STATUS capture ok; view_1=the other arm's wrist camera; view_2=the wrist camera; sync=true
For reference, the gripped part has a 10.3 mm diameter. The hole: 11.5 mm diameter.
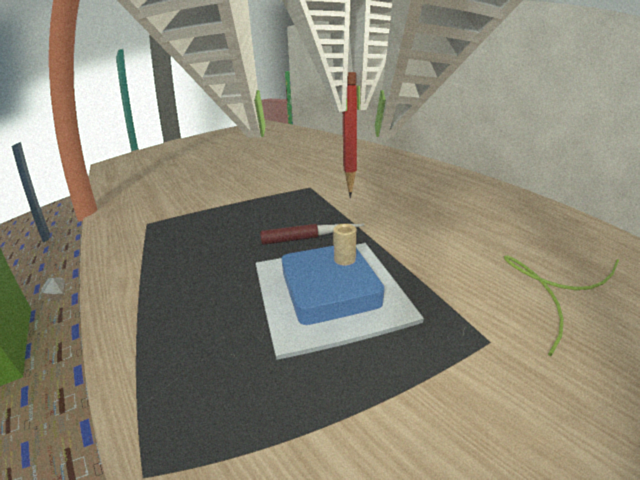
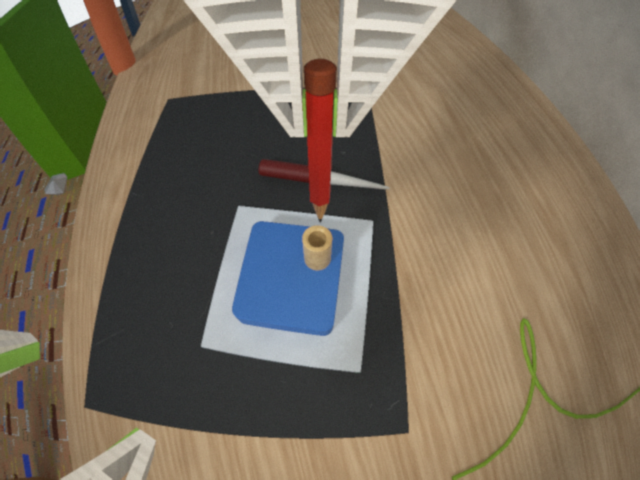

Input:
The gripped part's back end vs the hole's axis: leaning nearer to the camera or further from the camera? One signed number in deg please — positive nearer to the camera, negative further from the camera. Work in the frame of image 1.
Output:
0
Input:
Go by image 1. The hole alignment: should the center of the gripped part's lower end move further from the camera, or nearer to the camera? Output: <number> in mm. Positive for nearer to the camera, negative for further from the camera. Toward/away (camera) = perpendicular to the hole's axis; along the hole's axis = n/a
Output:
-4
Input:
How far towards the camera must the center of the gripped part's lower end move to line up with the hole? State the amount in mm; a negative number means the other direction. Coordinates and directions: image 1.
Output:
-4
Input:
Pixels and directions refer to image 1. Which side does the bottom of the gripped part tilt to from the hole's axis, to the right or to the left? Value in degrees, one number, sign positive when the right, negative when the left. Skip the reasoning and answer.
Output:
0
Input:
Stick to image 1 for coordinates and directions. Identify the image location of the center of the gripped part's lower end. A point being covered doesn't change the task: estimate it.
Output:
(350, 198)
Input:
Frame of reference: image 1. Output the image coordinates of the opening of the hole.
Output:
(344, 228)
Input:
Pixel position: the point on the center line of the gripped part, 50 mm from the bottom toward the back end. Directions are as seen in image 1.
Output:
(349, 133)
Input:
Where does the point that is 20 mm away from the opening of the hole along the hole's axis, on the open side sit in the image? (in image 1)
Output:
(344, 206)
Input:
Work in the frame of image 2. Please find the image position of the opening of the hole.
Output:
(317, 237)
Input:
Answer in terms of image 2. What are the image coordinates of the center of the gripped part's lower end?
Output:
(320, 221)
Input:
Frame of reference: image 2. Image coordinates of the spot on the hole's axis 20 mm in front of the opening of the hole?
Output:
(317, 220)
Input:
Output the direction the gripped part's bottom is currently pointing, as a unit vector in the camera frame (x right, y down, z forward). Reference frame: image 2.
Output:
[0.00, 0.47, 0.88]
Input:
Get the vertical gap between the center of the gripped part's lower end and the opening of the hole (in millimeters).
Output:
29 mm
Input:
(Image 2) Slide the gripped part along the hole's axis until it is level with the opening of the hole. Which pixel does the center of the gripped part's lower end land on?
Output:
(320, 246)
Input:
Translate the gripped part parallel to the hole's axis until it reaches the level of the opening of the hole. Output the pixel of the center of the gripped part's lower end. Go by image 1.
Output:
(350, 231)
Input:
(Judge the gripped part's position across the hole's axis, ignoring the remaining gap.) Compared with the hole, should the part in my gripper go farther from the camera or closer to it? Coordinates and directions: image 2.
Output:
It should go farther from the camera.
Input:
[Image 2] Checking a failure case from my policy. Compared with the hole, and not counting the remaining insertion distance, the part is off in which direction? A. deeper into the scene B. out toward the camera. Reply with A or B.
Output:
B
